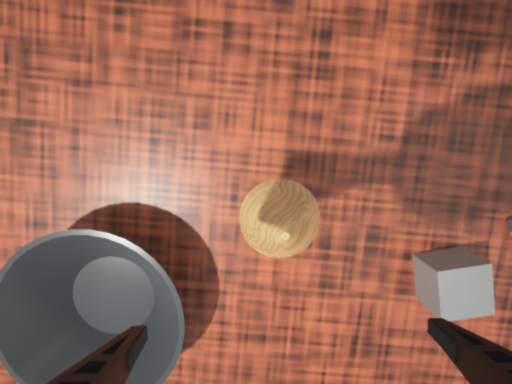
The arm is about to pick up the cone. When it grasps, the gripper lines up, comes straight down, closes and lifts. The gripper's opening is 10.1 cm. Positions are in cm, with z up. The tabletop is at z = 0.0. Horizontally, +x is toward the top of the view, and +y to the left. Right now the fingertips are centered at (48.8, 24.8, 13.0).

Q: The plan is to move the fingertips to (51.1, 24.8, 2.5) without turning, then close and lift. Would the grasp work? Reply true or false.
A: false
